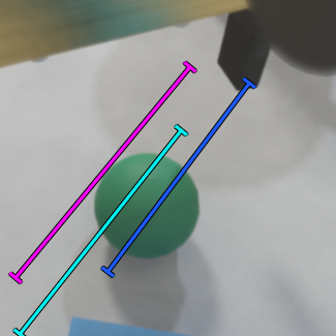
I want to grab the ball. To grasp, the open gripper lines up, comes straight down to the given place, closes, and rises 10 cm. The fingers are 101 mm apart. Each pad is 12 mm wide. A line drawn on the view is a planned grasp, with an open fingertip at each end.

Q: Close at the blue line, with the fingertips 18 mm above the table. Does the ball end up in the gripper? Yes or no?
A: Yes
